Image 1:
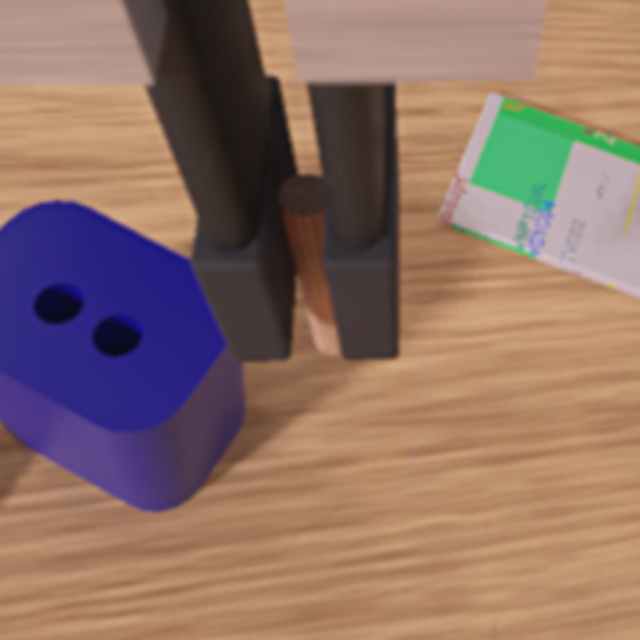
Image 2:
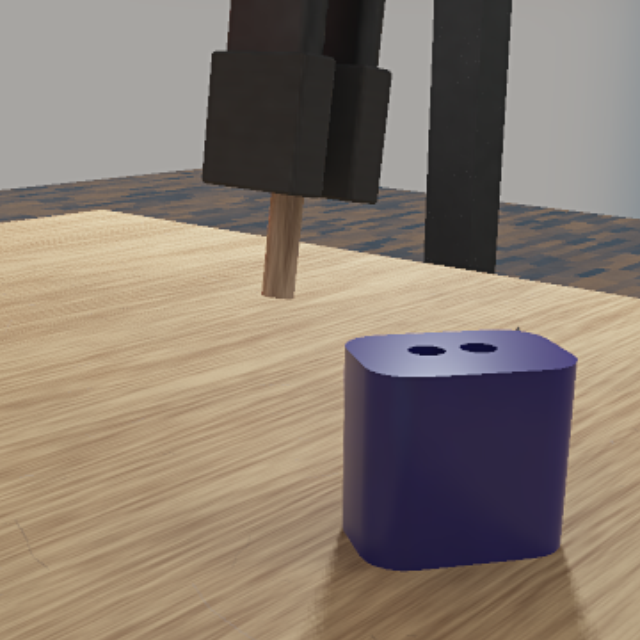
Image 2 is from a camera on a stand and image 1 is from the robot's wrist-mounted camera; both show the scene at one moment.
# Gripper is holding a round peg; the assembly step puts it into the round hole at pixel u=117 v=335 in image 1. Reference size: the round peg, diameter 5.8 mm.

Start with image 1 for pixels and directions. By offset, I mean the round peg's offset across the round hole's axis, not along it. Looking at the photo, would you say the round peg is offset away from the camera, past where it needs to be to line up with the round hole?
No
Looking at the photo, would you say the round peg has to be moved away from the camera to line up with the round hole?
Yes
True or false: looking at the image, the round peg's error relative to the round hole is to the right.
True
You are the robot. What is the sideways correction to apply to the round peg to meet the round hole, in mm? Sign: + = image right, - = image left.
-31 mm
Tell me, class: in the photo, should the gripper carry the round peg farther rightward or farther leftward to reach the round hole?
It should carry it farther leftward.
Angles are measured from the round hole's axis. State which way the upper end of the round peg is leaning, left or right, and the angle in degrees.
Left, 9.0 degrees
